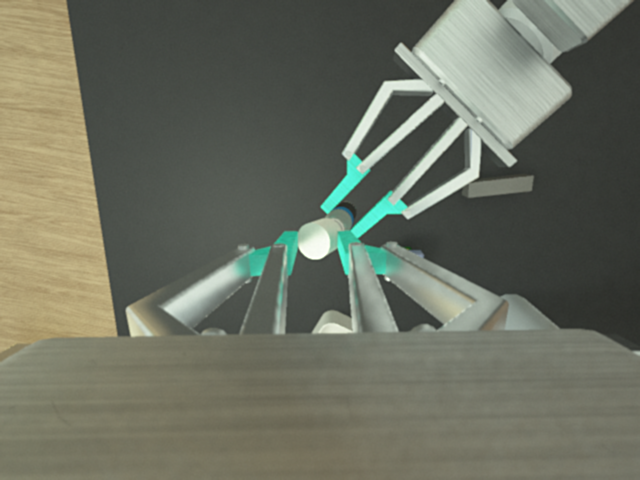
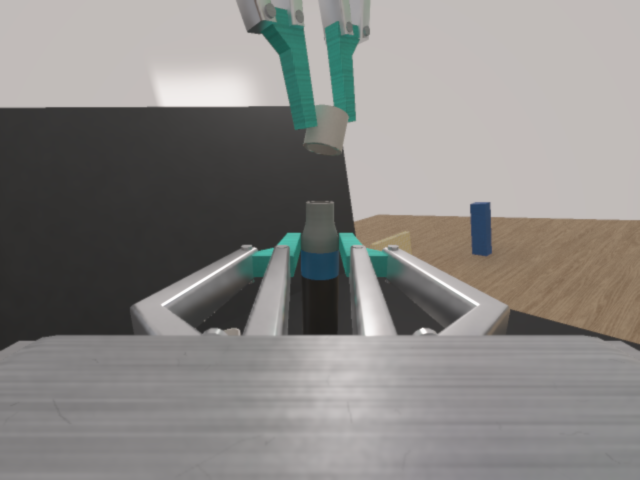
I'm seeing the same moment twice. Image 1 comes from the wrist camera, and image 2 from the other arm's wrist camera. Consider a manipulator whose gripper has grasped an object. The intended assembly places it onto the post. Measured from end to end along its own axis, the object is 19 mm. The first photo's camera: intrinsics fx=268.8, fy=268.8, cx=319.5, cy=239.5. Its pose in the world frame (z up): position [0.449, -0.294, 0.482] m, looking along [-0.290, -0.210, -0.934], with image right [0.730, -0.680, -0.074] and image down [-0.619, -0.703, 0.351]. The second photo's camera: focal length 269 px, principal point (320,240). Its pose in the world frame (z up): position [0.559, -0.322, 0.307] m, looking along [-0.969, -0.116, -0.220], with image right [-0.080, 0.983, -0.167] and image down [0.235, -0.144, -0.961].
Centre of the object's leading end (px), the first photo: (327,234)
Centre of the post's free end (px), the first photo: (333,229)
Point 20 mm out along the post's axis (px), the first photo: (329,235)
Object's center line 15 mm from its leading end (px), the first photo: (316,239)
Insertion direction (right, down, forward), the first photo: [0.19, -0.23, 0.95]
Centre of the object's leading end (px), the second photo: (322,149)
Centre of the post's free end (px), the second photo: (320,202)
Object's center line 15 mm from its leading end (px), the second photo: (327,122)
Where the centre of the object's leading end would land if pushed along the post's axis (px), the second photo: (322,202)
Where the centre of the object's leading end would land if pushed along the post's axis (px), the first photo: (333,226)
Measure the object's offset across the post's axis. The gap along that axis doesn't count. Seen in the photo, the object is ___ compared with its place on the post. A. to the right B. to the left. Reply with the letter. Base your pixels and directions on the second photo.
A
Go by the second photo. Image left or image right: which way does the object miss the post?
Image right
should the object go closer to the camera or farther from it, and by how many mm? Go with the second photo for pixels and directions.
farther from the camera, 1.7 mm
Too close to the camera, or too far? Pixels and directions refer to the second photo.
Too close.
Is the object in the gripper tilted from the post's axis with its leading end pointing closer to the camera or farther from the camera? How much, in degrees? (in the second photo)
Closer, 11°
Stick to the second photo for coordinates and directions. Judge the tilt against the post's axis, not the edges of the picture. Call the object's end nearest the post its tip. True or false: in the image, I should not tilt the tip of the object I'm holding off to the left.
True
